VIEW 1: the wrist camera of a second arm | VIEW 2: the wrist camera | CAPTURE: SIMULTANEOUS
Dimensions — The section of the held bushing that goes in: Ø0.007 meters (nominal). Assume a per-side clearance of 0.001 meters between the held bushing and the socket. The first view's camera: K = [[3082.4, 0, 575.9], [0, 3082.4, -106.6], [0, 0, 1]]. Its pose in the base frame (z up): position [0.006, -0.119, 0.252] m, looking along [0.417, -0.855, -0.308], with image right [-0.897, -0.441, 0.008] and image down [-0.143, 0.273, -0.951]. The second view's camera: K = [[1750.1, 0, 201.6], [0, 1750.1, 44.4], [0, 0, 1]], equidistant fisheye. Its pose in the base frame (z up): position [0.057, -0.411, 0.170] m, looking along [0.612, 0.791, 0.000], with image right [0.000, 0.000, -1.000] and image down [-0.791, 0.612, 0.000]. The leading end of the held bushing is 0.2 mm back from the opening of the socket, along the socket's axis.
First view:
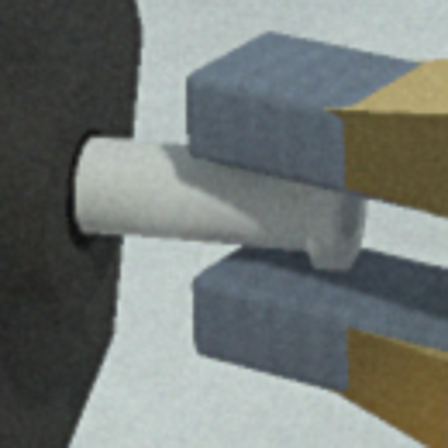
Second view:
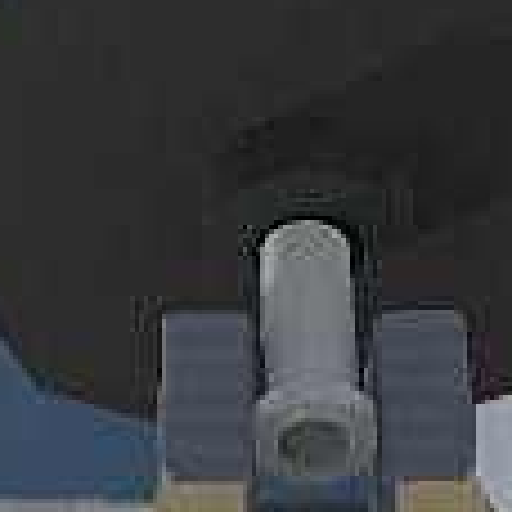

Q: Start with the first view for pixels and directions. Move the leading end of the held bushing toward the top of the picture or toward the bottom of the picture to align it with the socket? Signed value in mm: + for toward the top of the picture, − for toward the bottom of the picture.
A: -0.4

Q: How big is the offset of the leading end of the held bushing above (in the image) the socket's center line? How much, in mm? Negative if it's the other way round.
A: 0.4

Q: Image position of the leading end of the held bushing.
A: (91, 184)

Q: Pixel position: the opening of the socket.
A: (88, 189)

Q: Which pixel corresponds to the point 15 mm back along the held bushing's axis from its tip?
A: (288, 200)

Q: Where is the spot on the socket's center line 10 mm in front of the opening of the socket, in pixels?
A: (218, 201)

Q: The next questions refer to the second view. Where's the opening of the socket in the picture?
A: (308, 253)

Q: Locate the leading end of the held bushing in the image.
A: (305, 252)

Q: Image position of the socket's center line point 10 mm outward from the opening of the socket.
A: (314, 346)

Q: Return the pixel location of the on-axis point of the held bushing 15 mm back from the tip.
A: (312, 394)

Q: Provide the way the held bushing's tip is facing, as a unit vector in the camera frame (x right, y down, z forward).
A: [0.01, -0.61, 0.79]

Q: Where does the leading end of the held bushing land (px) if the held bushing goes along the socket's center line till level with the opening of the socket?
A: (305, 250)

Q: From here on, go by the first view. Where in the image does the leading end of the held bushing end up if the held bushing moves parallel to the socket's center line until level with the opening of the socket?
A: (89, 184)
